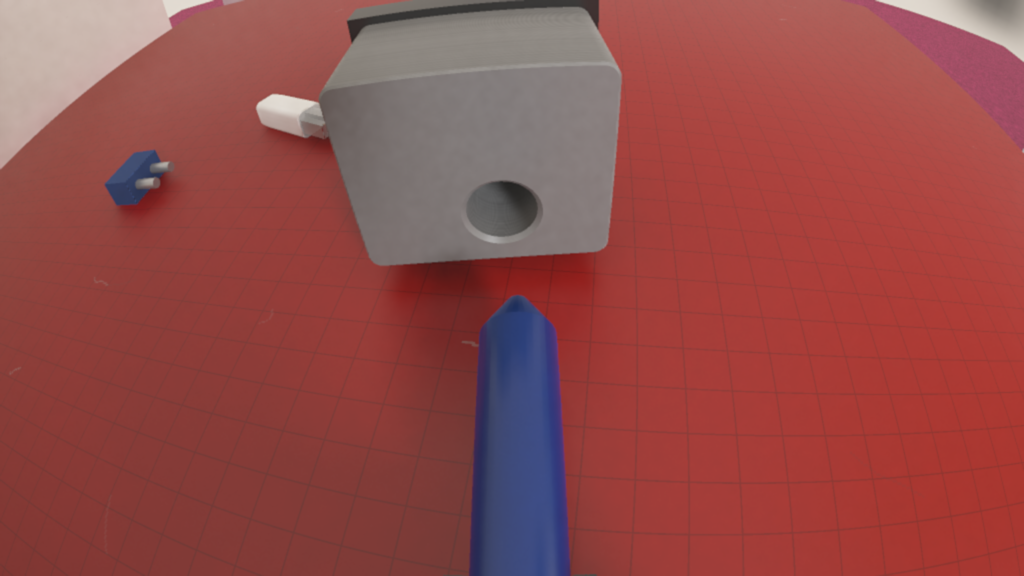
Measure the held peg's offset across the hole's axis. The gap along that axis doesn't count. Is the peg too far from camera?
Yes

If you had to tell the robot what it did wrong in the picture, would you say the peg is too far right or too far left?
I'd say it's too far right.

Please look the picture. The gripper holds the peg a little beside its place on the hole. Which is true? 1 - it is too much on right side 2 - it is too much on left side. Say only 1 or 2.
1

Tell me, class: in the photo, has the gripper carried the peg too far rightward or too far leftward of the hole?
It has carried it too far rightward.

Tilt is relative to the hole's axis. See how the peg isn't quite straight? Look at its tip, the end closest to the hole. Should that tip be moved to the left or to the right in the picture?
Left
